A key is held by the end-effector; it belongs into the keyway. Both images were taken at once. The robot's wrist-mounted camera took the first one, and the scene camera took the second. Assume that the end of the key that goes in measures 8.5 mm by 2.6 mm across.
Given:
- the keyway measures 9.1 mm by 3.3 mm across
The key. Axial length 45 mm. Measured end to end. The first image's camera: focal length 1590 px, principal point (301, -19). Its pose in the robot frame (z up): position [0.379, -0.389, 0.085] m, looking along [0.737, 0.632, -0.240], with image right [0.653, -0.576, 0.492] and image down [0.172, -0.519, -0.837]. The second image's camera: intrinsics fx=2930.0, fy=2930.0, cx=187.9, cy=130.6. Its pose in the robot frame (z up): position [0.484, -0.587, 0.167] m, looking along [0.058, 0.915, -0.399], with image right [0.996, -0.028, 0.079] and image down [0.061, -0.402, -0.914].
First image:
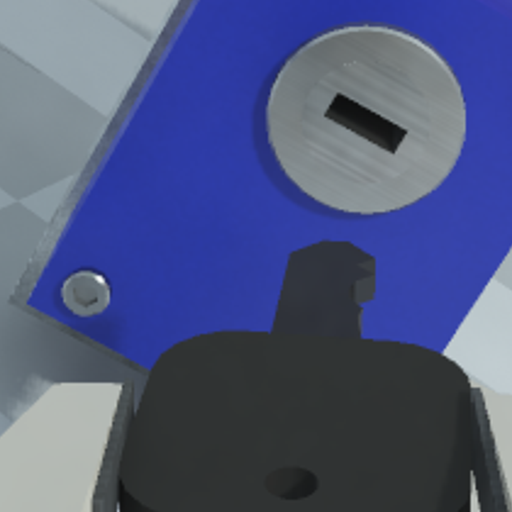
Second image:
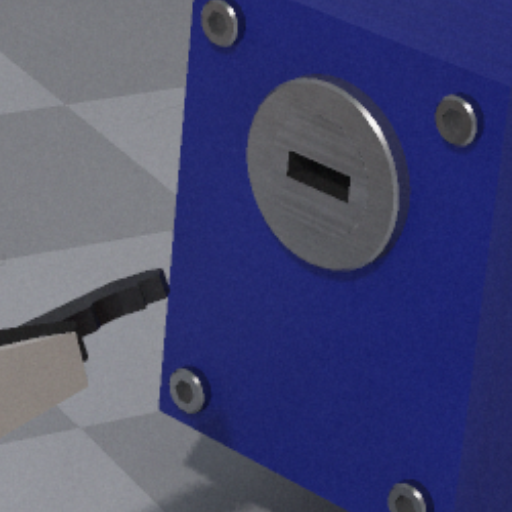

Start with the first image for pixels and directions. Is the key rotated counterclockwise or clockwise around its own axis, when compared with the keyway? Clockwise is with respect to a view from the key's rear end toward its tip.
counterclockwise
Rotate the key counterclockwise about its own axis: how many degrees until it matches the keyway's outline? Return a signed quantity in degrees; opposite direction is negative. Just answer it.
-28
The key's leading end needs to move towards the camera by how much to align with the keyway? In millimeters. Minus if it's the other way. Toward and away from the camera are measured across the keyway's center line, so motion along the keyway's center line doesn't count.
4.6
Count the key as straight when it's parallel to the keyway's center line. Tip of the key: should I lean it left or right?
Left.
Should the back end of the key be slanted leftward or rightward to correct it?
It should be slanted rightward.
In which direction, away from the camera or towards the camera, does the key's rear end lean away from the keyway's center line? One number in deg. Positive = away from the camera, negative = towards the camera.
4
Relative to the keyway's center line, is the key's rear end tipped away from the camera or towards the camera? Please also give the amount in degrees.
4 degrees away
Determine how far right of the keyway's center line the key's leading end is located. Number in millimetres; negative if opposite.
-2.3
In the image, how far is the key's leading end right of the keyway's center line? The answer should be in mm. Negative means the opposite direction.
-2.3
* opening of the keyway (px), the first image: (365, 123)
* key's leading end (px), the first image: (336, 253)
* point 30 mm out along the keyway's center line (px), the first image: (361, 229)
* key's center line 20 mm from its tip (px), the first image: (316, 361)
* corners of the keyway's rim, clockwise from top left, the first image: (337, 91), (408, 130), (393, 154), (323, 115)
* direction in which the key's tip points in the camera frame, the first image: [0.10, -0.30, 0.95]
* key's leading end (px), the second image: (158, 280)
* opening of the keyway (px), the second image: (318, 176)
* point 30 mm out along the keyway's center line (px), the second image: (132, 248)
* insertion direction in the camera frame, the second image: [0.68, -0.24, 0.69]
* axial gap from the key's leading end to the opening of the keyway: 25.4 mm
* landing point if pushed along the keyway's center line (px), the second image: (314, 218)
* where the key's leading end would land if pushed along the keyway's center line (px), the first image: (343, 160)
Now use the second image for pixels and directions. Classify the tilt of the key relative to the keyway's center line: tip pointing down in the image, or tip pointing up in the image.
up
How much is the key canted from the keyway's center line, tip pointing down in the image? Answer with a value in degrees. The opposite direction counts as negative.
-3
